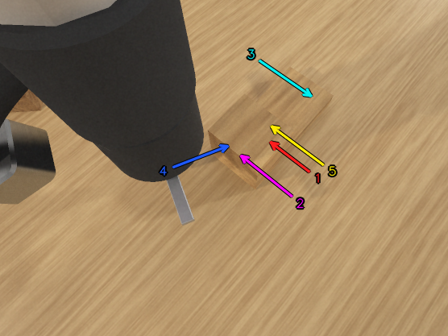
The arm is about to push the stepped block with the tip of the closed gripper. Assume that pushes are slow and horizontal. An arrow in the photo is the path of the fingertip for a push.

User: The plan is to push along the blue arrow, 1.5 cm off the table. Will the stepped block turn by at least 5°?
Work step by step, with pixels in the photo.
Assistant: The push goes from (173, 167) to (227, 146).
In the photo, it goes mostly right.
The center of mass is at (264, 130).
The push's line passes through the center of mass.
Pushing right, through the center of mass, slides it with almost no turn.
Answer: No.
